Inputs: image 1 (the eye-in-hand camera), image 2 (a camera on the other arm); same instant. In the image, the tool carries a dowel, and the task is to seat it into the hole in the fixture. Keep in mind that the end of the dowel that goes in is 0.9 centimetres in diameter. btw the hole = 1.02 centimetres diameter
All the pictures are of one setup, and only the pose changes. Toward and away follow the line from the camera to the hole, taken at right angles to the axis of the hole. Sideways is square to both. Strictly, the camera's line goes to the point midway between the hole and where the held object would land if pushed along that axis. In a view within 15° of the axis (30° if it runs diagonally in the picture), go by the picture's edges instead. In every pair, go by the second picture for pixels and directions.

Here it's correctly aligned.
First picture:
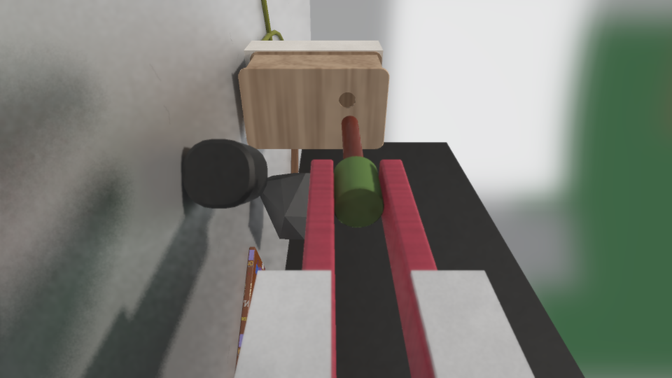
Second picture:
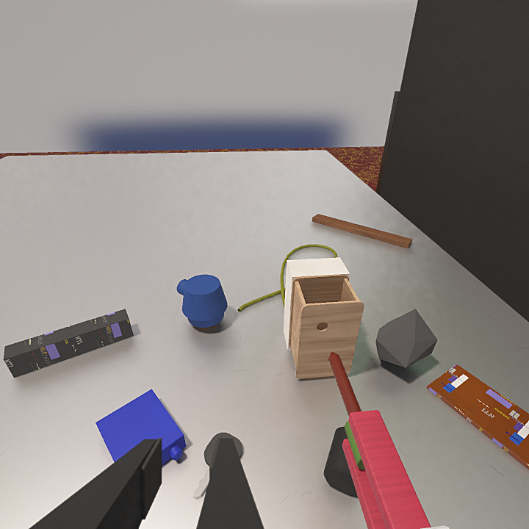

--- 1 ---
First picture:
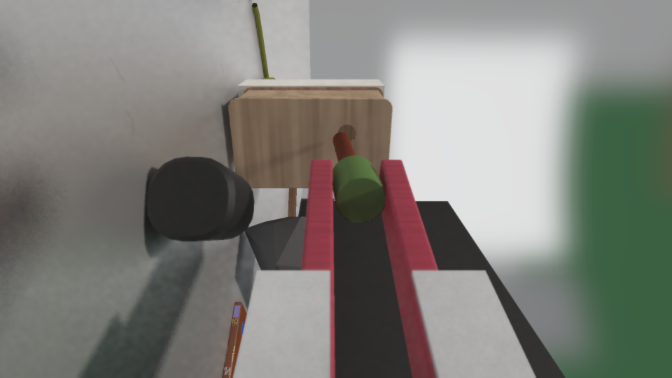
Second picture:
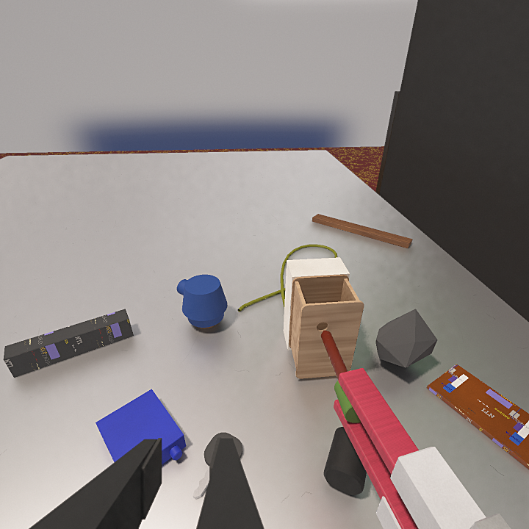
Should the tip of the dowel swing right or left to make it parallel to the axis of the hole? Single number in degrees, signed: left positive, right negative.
-1
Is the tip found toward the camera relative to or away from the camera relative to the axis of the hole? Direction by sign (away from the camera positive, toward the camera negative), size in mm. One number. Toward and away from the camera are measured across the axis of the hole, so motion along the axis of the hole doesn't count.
4.3
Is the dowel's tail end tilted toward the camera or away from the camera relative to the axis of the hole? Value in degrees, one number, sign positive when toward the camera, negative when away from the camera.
4
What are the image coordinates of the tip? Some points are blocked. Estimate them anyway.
(324, 331)

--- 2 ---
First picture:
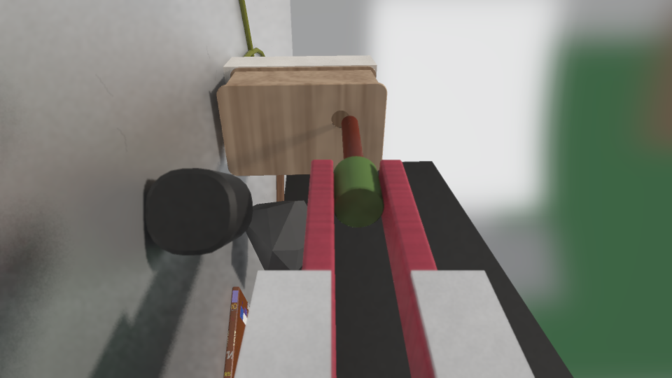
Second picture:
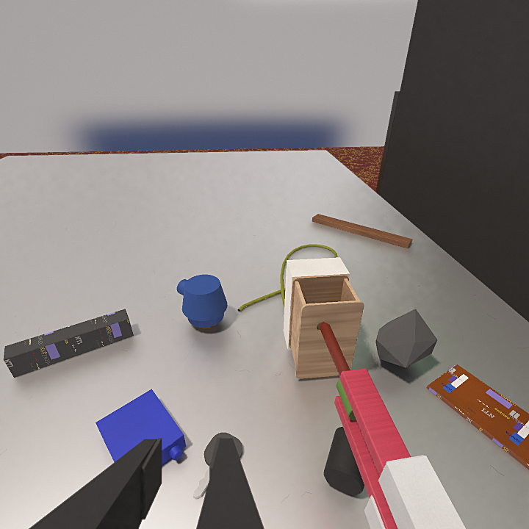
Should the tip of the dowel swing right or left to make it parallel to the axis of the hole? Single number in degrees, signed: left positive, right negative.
-2
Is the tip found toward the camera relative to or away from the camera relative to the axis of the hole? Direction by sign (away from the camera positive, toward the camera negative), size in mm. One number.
-4.4
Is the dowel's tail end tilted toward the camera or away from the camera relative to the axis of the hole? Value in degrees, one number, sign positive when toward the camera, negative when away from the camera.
-4
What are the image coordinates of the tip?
(323, 322)
